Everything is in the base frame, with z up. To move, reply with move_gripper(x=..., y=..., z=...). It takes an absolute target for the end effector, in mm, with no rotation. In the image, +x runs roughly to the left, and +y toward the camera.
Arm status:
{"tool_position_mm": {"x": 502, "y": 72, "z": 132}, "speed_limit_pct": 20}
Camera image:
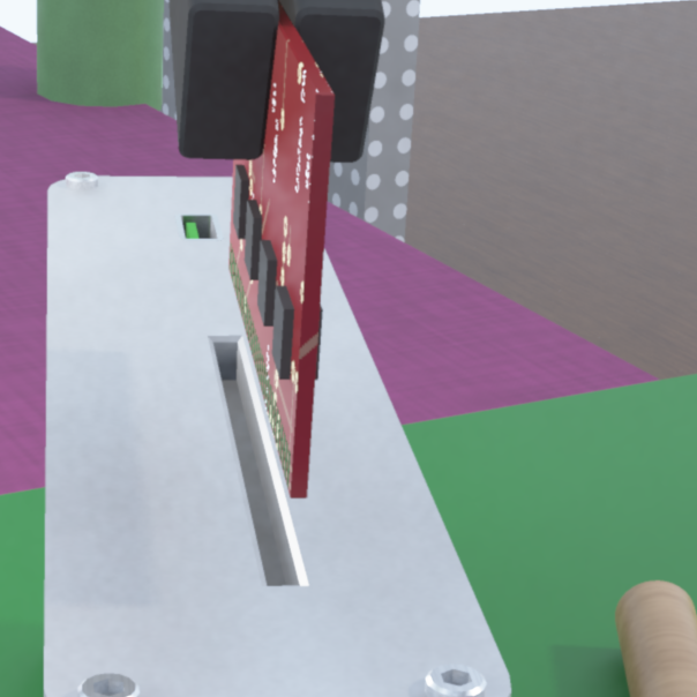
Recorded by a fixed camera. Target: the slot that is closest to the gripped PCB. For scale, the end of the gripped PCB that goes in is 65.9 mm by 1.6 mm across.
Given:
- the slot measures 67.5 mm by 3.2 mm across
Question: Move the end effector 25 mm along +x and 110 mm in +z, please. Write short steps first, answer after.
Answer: Now at {"x": 502, "y": 72, "z": 132}
Move by {"x": 25, "y": 0, "z": 110}
x: 502 + 25 = 527
y: 72 + 0 = 72
z: 132 + 110 = 242
=> move_gripper(x=527, y=72, z=242)

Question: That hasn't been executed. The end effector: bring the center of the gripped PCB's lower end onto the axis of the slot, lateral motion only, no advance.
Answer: move_gripper(x=503, y=66, z=132)
